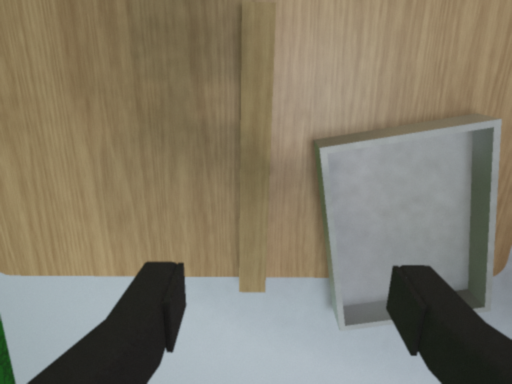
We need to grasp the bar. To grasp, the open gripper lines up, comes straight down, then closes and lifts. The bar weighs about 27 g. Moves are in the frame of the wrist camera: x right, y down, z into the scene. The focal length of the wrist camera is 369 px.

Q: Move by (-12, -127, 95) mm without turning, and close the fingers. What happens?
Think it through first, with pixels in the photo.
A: Open fingertips: (197, 8) and (304, 10)
Their height above the table: 9 mm
Way in: clear.
The fingers overlap it by 5 mm from their tips.
Width at the pads: 18 mm
Once gripped, the pads press on it head-on.
Weight: about 27 g
Center of mass: (255, 163), 87 mm horizontally from the middle of where it's gripped
The pads can hold that.
Answer: It's held firmly, and lifts cleanly.

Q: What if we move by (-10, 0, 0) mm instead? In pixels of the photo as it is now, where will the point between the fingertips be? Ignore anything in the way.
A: (253, 285)

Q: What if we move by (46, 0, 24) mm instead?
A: (410, 268)

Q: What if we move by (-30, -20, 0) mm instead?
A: (183, 217)
